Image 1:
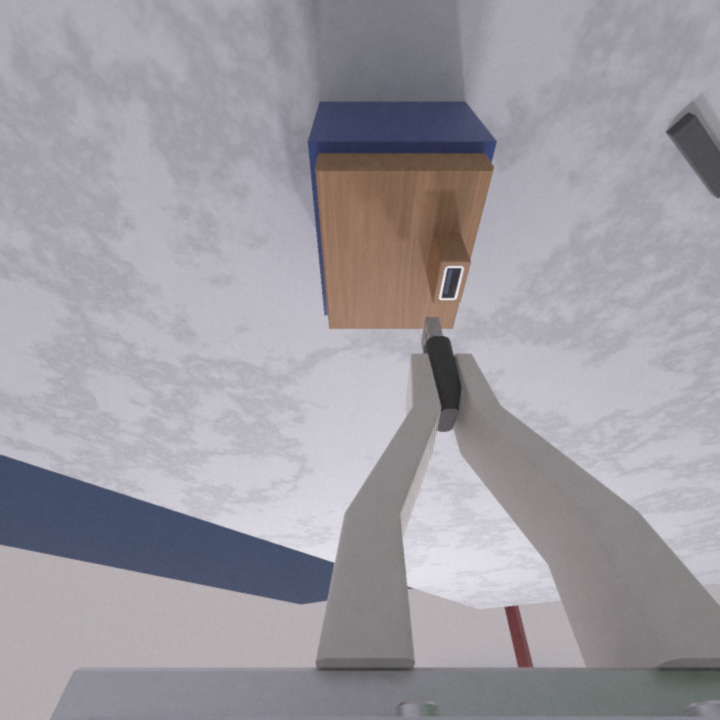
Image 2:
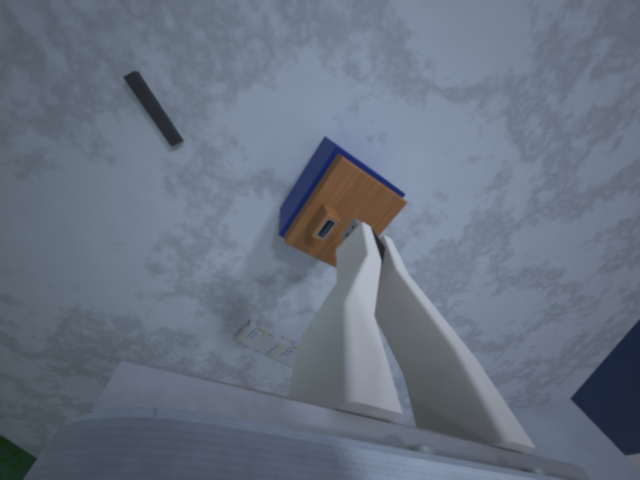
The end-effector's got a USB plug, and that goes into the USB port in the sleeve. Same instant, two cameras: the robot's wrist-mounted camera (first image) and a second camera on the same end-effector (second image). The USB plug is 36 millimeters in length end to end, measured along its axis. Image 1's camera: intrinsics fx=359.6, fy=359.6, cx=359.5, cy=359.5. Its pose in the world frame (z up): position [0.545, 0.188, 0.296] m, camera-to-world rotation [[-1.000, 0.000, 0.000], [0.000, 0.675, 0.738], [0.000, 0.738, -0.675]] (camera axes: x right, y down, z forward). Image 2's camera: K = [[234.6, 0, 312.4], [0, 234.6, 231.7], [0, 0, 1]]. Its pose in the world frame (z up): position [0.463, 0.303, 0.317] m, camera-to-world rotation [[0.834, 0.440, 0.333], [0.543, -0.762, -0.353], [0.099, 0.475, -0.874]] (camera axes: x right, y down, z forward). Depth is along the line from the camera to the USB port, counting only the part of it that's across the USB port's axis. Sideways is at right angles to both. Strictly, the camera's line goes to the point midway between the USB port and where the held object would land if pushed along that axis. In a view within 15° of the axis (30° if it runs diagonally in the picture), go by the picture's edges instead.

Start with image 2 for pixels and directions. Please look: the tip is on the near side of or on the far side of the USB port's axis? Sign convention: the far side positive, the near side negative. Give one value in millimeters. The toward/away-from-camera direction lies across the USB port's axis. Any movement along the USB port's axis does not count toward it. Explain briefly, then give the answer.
Image 2: tip at [350, 227], USB port at [325, 229]
Image 1: tip at [429, 329], USB port at [451, 283]
Let g be the gap along the axis, d the offset away from image 2's camera, and s the offset to the right in image 2
s ≈ 13.3 mm
In image 2 it looks 3.5 mm out along the axis: 0.49 g + 0.87 d - 0.09 s = 3.5
In image 1 it looks 12.5 mm out along the axis: 0.61 g - 0.67 d + 0.43 s = 12.5
Solving: g = 10.5 mm, d = -0.5 mm
Answer: -0.5
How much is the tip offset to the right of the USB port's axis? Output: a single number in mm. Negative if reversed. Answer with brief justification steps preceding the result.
Tip at [350, 227], USB port at [325, 229]
Gap along the axis ≈ 10.6 mm
Pushed straight in, it lands at [346, 219]
Its miss has a component of 22.7 px right
Scale that way ≈ 1.7 px/mm
Offset = 22.7 / 1.7 = 13.4 mm
Answer: +13.4
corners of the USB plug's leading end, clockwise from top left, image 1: [425, 316], [438, 316], [433, 342], [420, 342]
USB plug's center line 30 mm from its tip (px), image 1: [443, 402]
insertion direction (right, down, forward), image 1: [0.00, -0.74, 0.68]
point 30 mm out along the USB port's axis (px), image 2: [334, 257]
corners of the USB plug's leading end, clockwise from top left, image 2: [354, 217], [360, 221], [347, 237], [341, 234]
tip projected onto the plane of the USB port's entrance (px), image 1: [425, 309]
